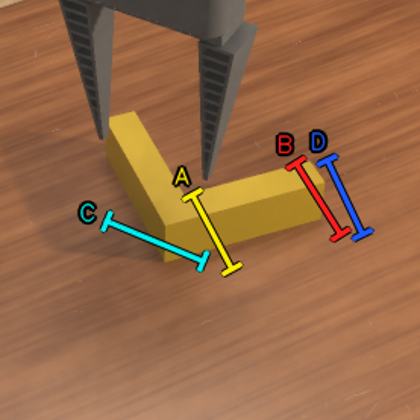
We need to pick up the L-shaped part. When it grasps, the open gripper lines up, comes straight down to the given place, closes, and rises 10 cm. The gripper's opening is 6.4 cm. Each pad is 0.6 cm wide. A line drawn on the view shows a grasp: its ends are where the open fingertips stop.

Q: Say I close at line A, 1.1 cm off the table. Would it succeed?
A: Yes
